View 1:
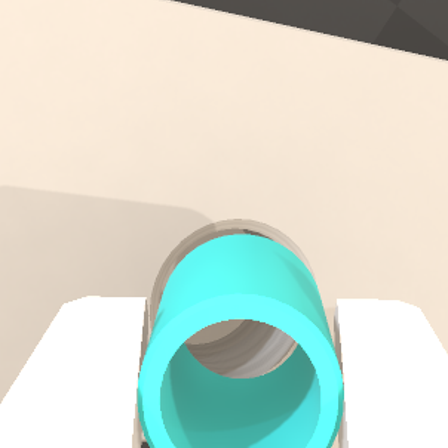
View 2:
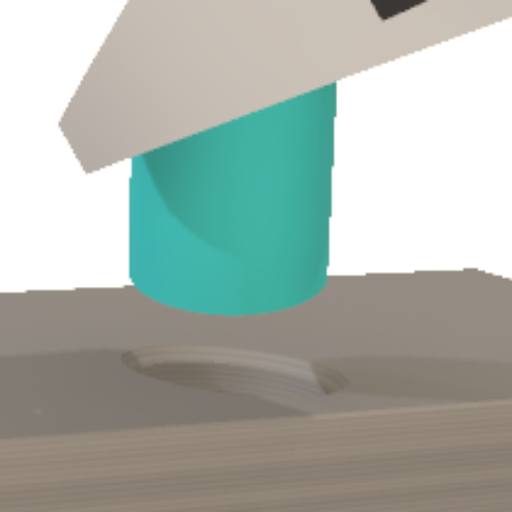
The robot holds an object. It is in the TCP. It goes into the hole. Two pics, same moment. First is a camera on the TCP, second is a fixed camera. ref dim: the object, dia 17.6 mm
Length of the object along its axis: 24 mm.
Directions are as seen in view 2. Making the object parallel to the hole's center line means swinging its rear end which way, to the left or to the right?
right
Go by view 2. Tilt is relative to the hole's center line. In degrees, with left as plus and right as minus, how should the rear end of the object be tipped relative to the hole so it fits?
-4.2°
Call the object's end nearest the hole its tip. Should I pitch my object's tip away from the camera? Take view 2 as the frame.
No.
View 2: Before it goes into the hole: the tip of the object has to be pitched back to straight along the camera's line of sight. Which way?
Toward the lens
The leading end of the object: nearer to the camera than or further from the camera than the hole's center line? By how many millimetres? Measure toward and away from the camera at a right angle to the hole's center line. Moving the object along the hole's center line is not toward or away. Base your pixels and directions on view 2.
0.8 mm nearer
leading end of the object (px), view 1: (241, 315)
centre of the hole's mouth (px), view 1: (236, 307)
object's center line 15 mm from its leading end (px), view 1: (240, 364)
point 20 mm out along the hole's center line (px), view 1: (286, 346)
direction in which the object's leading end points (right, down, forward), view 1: [0.00, 0.01, 1.00]
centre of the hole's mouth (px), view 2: (235, 370)
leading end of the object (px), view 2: (227, 272)
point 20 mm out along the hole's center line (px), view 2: (261, 146)
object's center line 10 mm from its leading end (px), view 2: (231, 166)
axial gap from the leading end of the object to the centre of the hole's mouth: 8.8 mm
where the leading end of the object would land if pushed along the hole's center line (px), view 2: (216, 370)
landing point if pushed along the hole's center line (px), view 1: (222, 300)
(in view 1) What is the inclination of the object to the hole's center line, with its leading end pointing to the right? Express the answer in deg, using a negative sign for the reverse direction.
14.5
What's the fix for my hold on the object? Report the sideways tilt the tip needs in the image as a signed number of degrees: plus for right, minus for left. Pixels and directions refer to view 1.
-14.5°
